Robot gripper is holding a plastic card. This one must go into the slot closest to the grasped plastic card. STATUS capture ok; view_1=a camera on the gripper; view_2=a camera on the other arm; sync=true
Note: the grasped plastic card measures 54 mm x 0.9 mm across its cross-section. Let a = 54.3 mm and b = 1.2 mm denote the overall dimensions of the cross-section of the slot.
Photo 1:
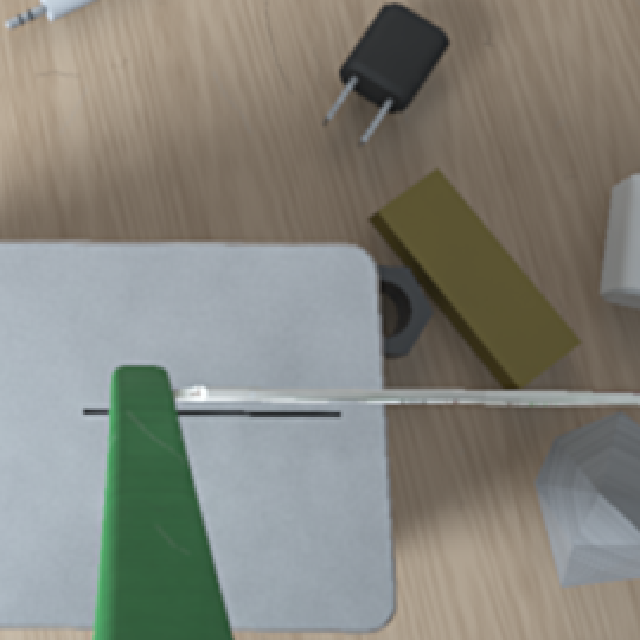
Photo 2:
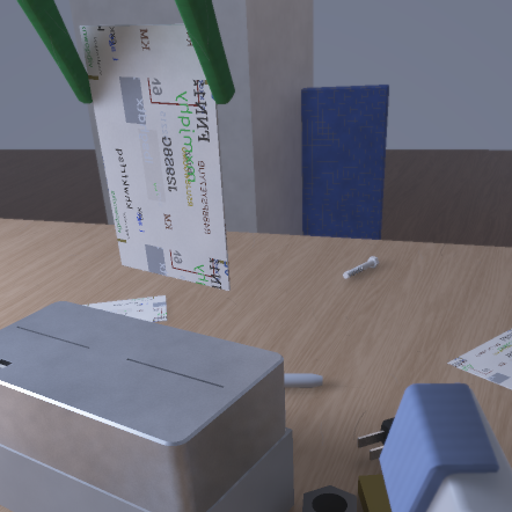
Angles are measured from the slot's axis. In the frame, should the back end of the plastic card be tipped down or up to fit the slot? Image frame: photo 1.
up

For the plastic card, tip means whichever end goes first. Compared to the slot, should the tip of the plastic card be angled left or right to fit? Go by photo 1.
Right.

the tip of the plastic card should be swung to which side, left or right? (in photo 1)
right

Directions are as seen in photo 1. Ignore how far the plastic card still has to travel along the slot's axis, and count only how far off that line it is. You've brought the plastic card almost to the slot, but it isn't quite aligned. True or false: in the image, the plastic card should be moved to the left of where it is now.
True

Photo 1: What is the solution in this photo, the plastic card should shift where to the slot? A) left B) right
A
